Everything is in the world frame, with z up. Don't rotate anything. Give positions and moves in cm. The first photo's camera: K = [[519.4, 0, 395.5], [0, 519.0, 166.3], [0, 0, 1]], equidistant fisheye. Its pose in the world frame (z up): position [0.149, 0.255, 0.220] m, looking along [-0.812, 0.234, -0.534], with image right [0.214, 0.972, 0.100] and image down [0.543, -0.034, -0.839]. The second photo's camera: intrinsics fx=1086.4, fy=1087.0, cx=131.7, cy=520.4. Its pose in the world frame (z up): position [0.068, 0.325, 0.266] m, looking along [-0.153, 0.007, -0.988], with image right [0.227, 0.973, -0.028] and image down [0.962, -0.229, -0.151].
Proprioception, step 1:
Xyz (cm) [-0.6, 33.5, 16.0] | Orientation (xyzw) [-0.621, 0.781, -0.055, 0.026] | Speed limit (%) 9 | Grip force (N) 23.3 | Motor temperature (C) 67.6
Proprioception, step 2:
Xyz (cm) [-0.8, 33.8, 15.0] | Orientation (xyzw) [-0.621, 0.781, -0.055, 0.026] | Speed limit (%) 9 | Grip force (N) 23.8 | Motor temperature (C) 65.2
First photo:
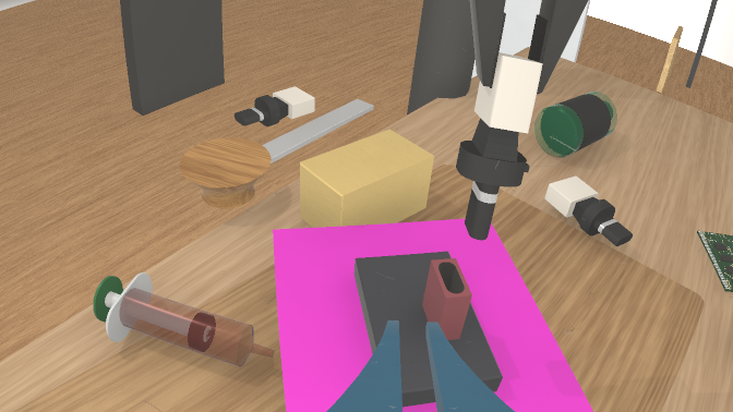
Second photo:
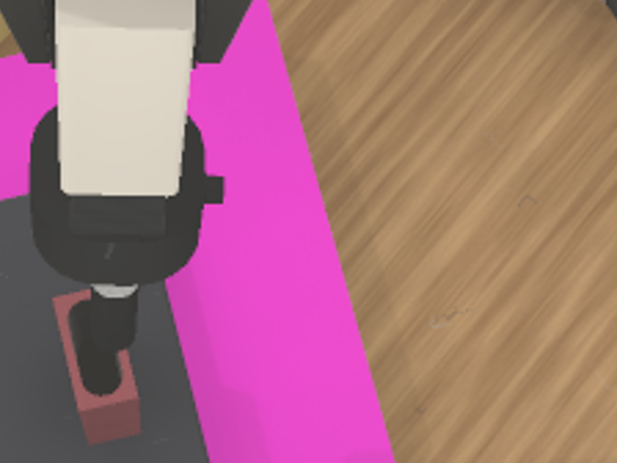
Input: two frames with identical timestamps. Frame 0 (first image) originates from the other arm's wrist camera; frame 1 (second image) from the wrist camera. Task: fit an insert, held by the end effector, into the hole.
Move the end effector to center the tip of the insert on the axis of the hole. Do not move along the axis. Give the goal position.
[-1.1, 33.4, 15.0]

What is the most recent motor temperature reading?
65.2 C

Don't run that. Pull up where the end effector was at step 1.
[-0.6, 33.5, 16.0]
